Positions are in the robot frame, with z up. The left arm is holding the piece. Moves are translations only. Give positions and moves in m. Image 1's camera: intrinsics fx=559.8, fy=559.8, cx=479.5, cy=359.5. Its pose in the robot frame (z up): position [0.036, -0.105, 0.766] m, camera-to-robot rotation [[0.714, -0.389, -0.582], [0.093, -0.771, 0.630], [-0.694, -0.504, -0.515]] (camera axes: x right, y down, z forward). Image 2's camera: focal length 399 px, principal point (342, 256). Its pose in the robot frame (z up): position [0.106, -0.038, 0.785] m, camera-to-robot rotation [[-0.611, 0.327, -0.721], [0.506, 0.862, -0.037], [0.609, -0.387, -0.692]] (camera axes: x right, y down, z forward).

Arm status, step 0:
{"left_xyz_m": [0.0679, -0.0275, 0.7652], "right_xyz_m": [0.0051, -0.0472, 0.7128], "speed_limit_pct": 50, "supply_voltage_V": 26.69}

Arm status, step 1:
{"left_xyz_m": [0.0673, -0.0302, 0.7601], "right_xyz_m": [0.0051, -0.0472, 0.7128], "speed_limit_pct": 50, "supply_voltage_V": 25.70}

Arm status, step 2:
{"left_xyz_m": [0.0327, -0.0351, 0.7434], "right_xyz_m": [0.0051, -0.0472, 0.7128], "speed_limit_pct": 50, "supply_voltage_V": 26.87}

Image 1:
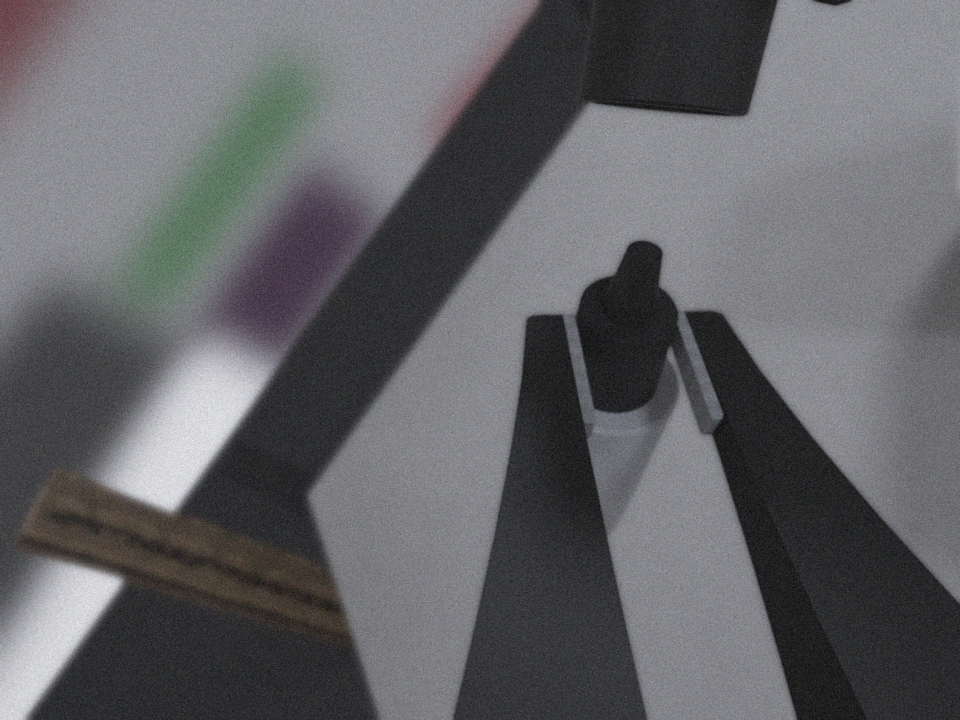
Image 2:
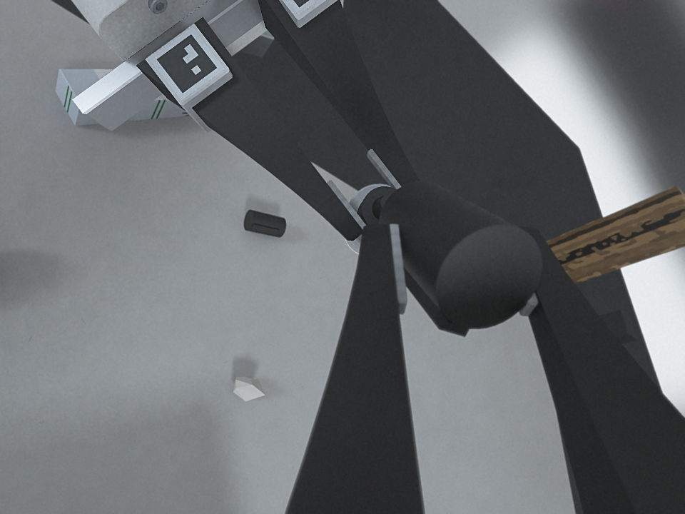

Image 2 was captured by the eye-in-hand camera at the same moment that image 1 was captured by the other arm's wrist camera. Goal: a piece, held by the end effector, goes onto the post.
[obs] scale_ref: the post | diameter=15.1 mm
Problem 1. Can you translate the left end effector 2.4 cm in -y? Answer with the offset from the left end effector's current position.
[0.0000, -0.0240, 0.0000]
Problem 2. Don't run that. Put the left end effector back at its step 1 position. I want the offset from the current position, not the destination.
[0.0346, 0.0049, 0.0167]
